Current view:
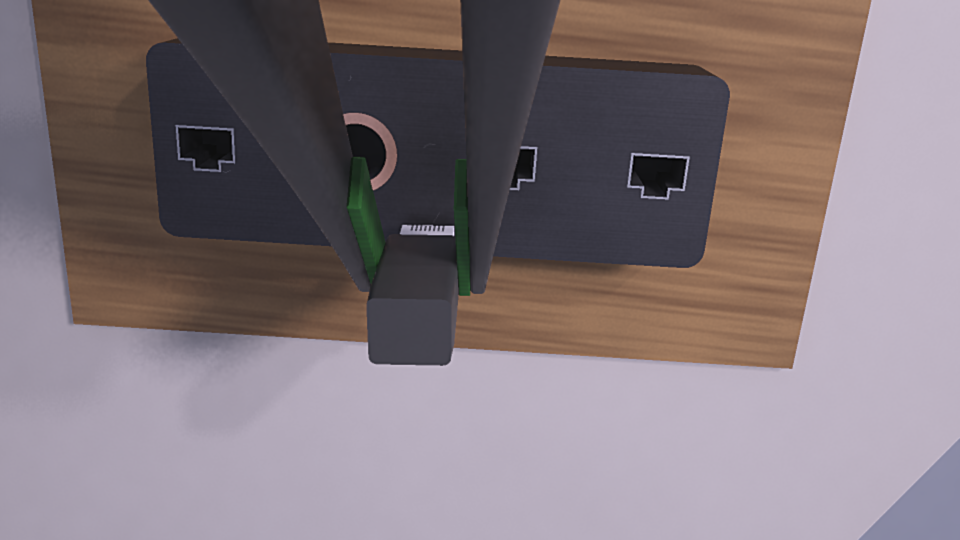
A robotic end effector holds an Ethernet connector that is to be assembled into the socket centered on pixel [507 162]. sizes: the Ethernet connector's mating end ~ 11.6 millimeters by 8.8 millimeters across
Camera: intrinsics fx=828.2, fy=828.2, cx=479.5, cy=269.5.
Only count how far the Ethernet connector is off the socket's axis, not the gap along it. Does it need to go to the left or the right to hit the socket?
right
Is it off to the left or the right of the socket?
left
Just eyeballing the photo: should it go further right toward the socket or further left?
It should go further right.
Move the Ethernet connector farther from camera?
No
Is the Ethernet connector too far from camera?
Yes
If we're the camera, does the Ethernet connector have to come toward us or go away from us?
toward us
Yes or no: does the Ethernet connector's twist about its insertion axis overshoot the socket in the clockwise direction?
No
